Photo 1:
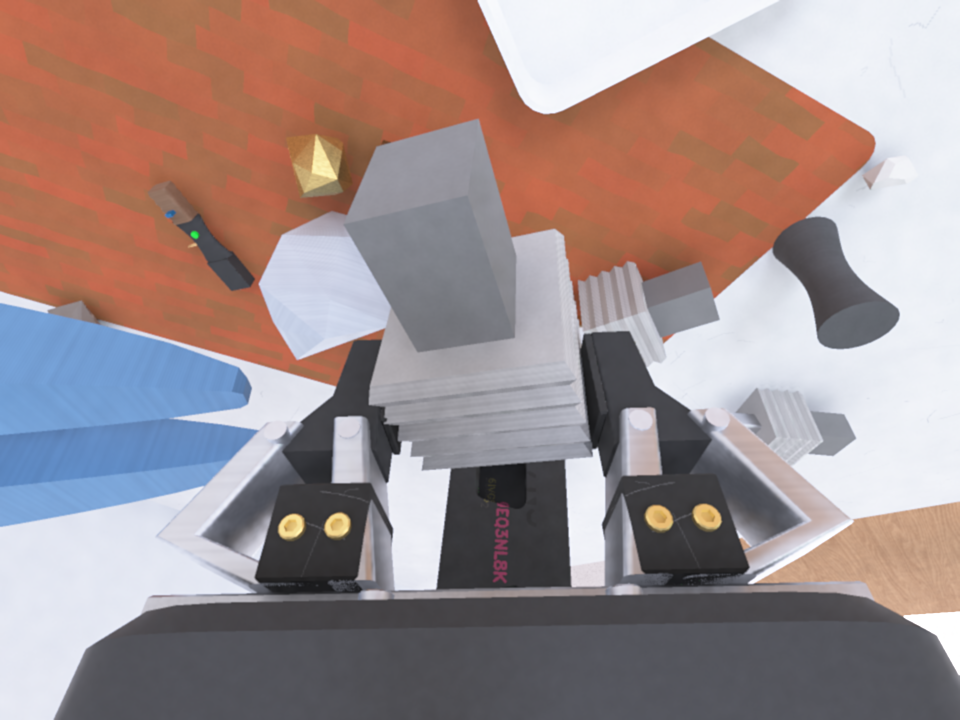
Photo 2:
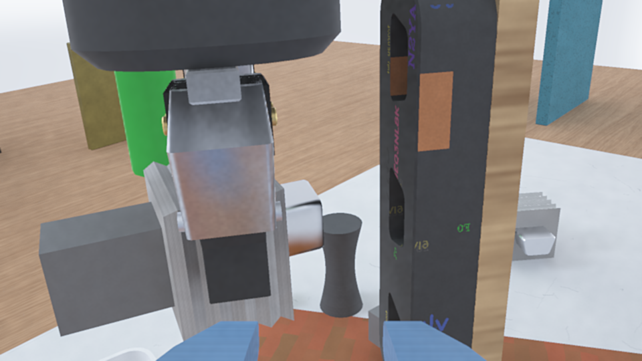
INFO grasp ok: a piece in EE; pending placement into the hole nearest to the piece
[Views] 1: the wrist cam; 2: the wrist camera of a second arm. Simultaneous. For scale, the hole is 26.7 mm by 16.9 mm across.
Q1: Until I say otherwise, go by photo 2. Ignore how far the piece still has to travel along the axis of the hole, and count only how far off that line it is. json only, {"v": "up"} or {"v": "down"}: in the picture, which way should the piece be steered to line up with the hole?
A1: {"v": "down"}
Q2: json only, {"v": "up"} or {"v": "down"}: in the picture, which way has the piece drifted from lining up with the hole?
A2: {"v": "up"}
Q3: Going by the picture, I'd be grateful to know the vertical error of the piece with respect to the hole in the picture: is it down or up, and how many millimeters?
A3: Up, 0.9 mm
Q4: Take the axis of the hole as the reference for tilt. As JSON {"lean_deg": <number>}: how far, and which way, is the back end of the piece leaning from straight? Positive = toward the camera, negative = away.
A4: {"lean_deg": 12}
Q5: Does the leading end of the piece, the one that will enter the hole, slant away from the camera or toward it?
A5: away
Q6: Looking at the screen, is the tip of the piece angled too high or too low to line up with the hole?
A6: Too high
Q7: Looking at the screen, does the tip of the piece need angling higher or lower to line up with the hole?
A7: Lower
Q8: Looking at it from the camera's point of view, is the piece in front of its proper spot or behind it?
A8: behind
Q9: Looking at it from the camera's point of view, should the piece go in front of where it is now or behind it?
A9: front
